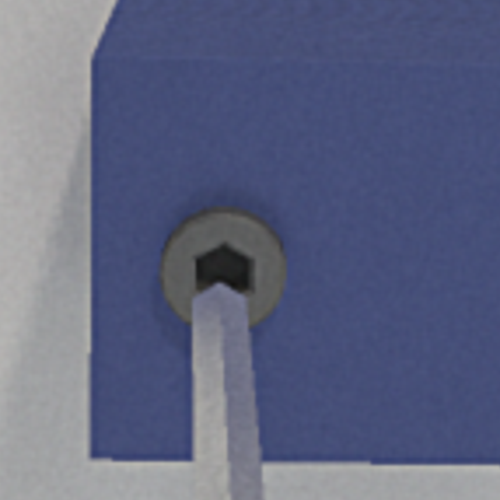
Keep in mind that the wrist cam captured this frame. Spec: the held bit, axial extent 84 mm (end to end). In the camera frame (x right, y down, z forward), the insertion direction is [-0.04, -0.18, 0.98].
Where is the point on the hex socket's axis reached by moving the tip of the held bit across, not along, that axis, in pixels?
(211, 362)

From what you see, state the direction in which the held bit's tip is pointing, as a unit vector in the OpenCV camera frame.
[-0.10, -0.12, 0.99]

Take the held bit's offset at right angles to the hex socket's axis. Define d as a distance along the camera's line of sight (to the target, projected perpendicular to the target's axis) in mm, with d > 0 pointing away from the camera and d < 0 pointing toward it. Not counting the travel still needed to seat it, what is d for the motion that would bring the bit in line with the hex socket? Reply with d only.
4.4

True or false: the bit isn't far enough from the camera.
True

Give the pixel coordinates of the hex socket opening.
(222, 275)

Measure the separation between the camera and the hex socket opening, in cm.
20.0 cm

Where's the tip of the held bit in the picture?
(219, 311)

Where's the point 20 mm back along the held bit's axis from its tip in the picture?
(223, 392)

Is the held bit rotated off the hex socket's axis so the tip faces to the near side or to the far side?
far side

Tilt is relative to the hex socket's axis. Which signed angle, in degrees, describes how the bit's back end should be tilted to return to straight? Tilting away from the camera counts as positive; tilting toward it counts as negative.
+4°

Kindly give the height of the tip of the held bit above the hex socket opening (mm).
20.9

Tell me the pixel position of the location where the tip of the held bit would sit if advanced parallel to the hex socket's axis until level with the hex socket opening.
(229, 229)

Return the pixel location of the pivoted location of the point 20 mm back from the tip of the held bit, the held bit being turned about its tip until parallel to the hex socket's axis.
(206, 409)

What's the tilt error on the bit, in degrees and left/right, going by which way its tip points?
3° left

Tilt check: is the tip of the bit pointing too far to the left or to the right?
left

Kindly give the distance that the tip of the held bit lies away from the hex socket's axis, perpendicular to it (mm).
4.4
